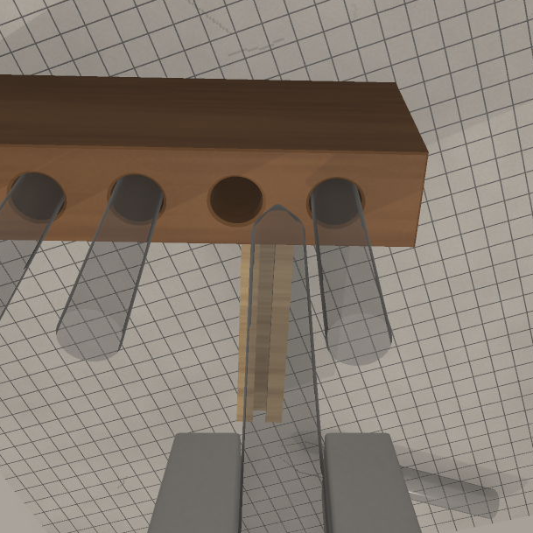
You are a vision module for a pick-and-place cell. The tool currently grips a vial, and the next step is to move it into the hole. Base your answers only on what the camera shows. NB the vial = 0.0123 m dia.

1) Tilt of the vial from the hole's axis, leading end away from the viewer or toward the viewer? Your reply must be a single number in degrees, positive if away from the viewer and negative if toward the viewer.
-1
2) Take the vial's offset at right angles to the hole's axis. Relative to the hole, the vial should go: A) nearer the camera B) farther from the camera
B
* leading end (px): (277, 209)
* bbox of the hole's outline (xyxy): [209, 177, 262, 224]
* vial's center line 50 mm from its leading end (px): (280, 345)
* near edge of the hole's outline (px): (236, 177)
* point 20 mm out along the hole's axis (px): (232, 243)
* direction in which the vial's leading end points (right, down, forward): [0.00, -0.52, 0.85]
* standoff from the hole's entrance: 6.5 mm
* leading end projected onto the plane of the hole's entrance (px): (277, 197)
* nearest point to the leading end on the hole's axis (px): (235, 214)
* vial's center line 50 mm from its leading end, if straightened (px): (280, 341)
